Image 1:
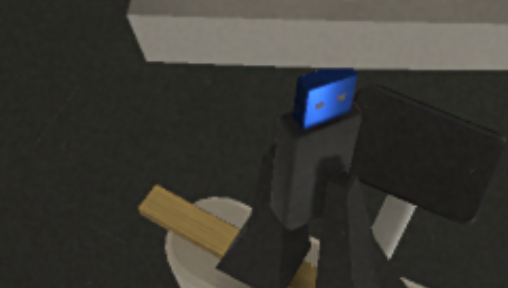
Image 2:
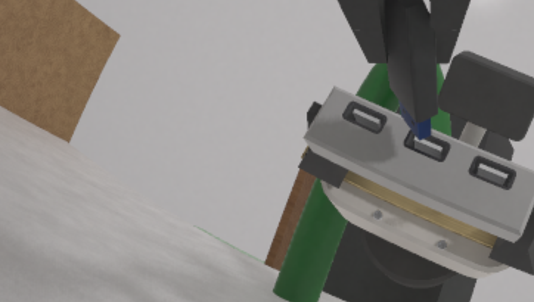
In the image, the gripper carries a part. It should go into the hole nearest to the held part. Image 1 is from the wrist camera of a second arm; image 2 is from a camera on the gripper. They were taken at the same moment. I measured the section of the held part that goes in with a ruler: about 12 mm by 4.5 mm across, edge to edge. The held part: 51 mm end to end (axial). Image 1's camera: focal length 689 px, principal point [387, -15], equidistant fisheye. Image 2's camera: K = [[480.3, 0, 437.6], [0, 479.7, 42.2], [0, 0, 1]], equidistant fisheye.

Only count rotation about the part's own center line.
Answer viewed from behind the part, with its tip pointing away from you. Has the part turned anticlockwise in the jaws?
Yes

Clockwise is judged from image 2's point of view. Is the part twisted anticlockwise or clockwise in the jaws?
Anticlockwise

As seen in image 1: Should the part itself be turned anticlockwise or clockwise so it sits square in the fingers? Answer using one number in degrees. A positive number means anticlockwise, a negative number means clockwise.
31.1
